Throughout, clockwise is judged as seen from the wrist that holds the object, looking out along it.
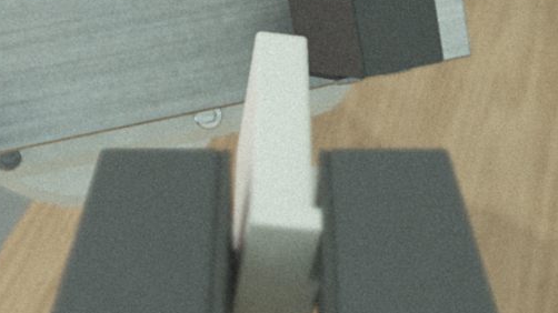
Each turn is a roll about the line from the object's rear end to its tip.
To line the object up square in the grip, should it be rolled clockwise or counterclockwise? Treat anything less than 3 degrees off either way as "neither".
Counterclockwise
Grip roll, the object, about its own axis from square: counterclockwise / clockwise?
Clockwise
